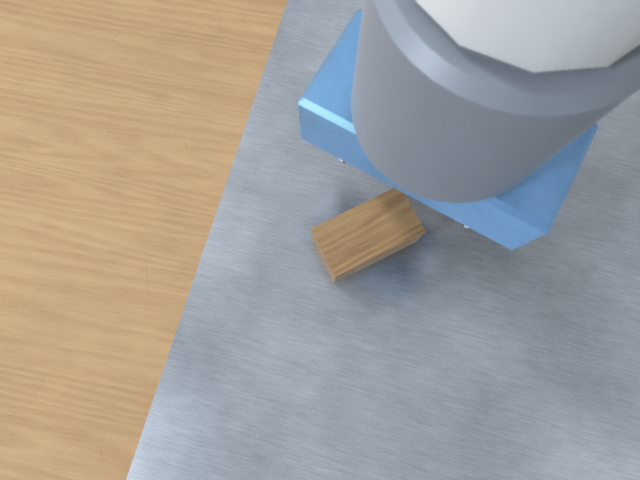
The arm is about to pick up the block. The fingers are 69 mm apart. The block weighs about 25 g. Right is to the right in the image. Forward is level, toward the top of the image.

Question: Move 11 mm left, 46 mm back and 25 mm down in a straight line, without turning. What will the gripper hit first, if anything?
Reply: The block
